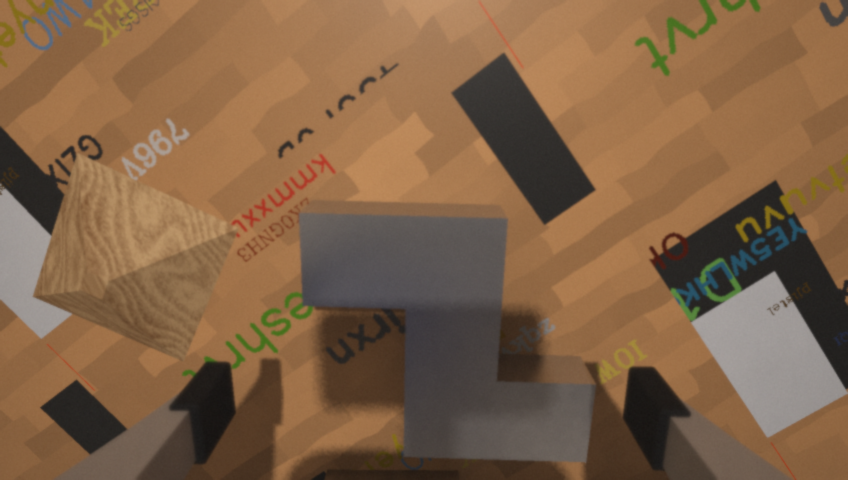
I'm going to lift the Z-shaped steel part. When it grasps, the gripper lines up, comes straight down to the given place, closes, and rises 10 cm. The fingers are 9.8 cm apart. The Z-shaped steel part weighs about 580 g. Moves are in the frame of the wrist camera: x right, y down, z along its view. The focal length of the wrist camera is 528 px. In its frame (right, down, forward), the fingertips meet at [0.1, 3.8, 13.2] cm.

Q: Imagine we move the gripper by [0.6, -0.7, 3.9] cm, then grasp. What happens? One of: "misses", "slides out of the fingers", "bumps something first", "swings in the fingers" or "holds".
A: holds

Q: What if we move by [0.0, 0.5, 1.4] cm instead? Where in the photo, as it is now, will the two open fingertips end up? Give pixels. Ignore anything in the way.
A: [252, 390] and [605, 394]
